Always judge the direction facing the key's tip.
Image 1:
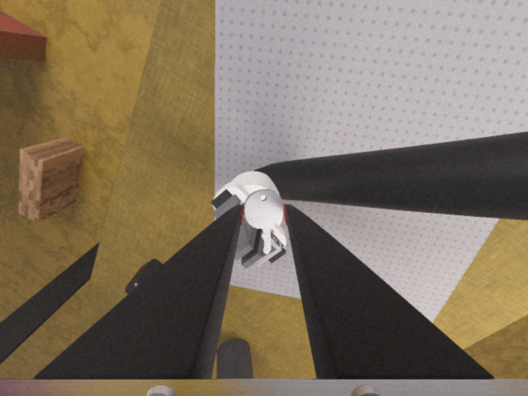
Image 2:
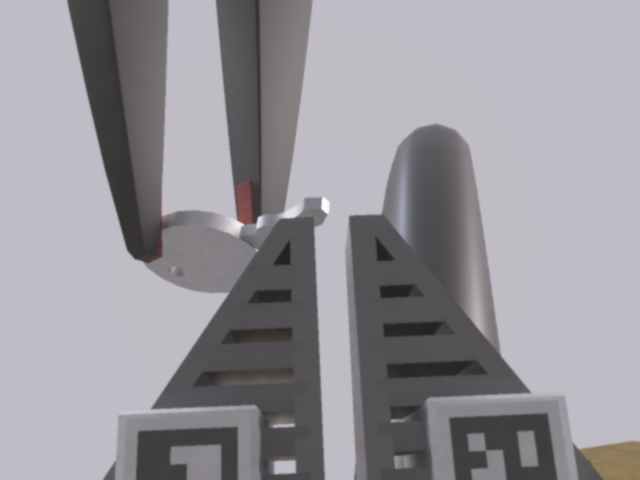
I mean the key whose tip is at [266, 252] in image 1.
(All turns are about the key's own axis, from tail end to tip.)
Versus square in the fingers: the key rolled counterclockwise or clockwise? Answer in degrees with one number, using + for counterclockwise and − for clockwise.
-16

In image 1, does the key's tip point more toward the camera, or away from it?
away
